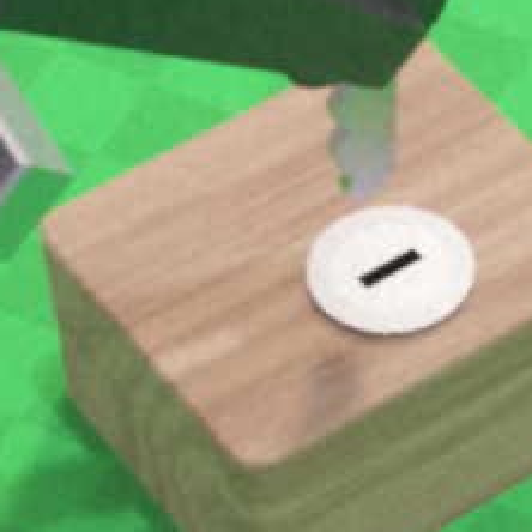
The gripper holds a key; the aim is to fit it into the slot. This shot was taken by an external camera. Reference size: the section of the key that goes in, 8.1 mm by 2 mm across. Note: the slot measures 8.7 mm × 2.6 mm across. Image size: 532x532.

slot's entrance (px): (390, 268)
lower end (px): (361, 192)
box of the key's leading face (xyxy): [347, 181, 374, 203]
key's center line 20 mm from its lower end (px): (361, 96)
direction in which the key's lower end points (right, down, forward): [-0.01, 0.43, 0.90]
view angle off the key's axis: 32°
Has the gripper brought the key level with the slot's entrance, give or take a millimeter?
no
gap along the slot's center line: 13 mm
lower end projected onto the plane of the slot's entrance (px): (366, 269)
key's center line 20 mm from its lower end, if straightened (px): (353, 68)
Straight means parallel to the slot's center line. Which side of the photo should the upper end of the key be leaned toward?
The left.
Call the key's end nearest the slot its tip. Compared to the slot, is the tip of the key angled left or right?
Left.
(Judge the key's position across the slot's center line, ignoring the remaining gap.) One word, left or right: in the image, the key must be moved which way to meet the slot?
right
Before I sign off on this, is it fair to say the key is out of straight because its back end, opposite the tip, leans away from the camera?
No
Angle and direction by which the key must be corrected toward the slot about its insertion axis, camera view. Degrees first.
6° counterclockwise
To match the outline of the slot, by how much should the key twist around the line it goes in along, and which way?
Anticlockwise, 6°.
